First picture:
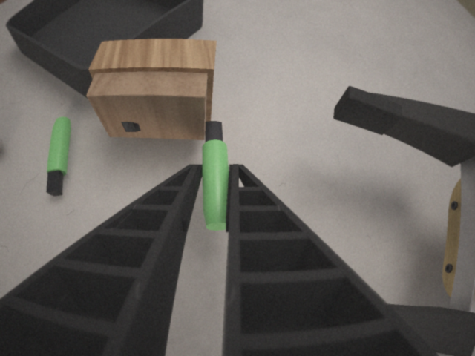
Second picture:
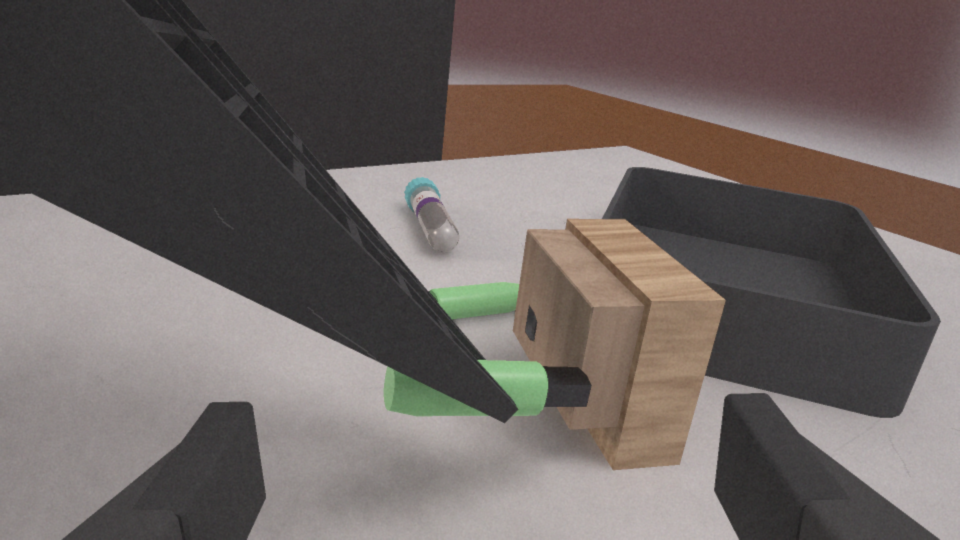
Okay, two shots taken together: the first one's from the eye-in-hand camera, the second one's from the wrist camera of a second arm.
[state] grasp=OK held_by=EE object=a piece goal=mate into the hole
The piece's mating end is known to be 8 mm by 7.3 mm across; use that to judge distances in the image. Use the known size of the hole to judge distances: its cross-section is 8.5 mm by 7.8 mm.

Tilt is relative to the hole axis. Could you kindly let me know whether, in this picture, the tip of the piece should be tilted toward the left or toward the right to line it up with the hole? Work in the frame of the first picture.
The tip should be tilted toward the right.
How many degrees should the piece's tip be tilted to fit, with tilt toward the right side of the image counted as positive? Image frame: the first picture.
3°
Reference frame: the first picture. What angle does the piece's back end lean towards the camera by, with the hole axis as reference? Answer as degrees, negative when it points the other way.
7
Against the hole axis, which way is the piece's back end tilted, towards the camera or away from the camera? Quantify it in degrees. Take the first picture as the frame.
Towards, 7 degrees
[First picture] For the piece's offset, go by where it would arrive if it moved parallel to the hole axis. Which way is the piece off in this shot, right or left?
It's off to the right.
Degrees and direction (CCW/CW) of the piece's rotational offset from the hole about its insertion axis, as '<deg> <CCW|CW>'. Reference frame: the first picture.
7 CCW
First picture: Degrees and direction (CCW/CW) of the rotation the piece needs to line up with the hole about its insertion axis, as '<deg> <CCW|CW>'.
7 CW
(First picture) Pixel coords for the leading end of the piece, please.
(214, 126)
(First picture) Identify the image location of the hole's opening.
(131, 127)
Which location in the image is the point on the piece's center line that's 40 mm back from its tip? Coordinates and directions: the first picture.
(217, 209)
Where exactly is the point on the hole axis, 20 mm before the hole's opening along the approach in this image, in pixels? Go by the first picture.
(123, 164)
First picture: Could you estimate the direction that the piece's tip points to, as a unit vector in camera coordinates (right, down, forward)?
[-0.07, -0.88, 0.46]
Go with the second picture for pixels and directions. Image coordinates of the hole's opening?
(531, 324)
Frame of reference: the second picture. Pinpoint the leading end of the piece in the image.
(582, 389)
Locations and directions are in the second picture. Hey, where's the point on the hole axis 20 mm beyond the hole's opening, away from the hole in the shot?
(464, 326)
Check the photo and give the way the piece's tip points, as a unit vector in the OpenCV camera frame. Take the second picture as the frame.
[0.93, 0.07, 0.36]
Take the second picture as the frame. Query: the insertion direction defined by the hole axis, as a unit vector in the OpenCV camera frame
[0.97, 0.00, 0.26]
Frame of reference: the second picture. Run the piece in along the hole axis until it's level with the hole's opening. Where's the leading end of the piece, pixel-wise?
(585, 388)
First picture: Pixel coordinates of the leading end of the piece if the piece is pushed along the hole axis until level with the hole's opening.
(214, 124)
